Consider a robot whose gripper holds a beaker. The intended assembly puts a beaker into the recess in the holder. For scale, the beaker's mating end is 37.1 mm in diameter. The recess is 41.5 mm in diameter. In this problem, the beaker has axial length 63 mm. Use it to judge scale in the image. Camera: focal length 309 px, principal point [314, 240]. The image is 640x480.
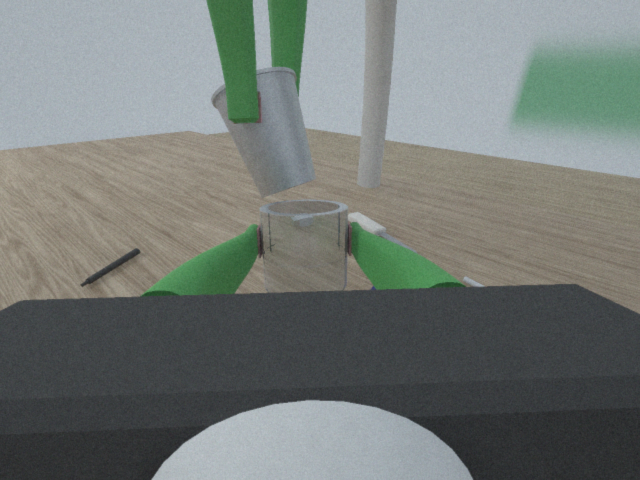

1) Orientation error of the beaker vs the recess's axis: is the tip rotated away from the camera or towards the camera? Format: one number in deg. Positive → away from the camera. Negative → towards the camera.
-7

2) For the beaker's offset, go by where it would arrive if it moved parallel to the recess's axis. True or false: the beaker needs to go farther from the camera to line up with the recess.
False

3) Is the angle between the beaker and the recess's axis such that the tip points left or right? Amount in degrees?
right, 18°

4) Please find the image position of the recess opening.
[303, 206]

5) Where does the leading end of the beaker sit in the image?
[289, 188]

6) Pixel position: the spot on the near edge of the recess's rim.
[305, 213]

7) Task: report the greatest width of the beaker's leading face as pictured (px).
57 px

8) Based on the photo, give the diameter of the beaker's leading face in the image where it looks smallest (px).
1 px

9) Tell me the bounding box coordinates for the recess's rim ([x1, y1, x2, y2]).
[267, 200, 339, 213]

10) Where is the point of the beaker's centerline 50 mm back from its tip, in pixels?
[261, 110]

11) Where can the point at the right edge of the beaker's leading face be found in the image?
[316, 179]

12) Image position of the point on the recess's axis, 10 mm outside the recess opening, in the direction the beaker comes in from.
[303, 189]

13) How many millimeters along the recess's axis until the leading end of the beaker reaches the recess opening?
7 mm

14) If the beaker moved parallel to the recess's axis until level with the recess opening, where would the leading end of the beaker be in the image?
[289, 199]

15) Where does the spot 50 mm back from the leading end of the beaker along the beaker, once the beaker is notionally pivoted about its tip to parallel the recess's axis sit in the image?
[285, 104]
